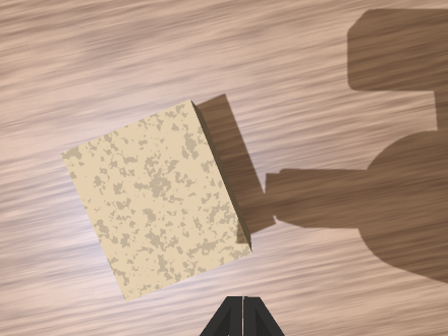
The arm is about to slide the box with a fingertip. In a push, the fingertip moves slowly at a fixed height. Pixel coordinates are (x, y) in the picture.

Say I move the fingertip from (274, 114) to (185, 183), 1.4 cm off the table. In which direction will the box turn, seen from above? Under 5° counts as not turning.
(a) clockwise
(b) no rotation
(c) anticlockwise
b

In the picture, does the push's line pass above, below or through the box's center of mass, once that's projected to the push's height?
Through it

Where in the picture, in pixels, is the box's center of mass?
(167, 198)

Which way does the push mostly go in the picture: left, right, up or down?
left
